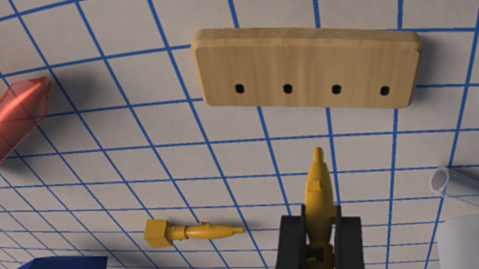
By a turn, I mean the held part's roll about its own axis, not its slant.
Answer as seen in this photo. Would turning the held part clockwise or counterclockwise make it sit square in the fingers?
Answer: Clockwise
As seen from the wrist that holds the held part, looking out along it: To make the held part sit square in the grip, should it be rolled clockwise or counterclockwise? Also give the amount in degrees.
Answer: Clockwise, 17°
